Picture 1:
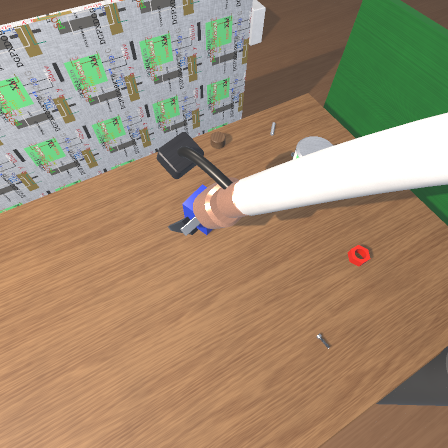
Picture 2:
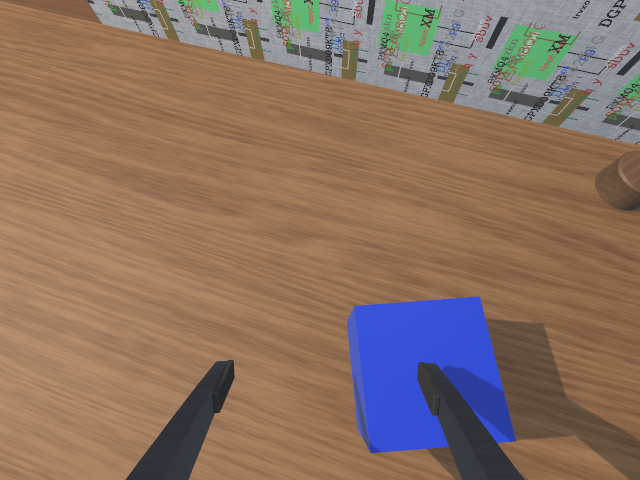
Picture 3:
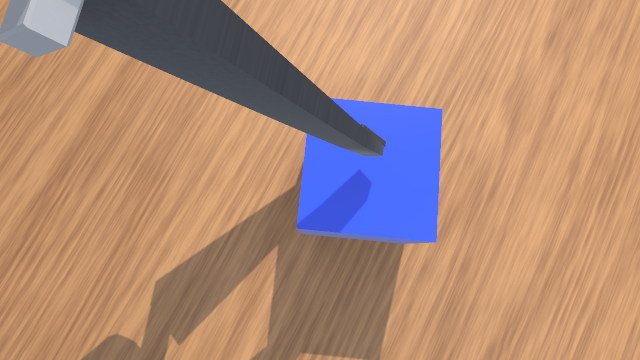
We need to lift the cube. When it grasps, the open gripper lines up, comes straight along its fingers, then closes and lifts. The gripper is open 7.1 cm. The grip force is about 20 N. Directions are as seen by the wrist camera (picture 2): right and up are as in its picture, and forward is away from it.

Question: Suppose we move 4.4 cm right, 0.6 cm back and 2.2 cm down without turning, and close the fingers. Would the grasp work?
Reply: No

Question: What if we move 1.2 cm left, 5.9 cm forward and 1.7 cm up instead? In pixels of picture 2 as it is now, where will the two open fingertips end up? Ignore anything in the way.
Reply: [241, 298] and [366, 299]

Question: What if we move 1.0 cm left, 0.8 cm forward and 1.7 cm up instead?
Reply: [214, 320] and [386, 322]
